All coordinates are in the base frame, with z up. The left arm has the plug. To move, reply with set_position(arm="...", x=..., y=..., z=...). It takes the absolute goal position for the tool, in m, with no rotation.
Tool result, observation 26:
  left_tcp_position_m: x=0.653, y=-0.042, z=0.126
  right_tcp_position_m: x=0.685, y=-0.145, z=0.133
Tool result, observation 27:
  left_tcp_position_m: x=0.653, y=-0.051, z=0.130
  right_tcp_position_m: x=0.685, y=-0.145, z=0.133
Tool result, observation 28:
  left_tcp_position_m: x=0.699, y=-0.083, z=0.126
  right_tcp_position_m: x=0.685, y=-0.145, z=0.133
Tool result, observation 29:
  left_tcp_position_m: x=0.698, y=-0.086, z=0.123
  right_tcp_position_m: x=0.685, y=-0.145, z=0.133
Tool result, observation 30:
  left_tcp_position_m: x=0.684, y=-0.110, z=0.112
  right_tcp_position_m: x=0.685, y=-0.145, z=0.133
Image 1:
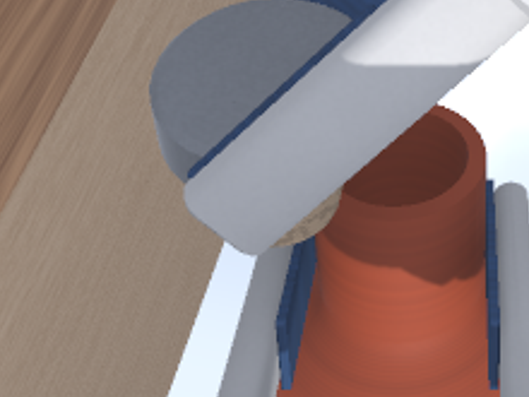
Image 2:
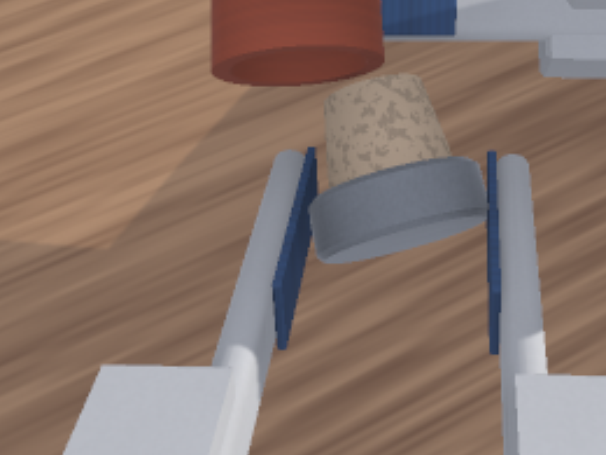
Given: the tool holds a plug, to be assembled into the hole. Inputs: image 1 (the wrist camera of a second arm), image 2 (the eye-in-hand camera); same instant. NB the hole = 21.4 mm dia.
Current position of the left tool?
x=0.684, y=-0.110, z=0.112
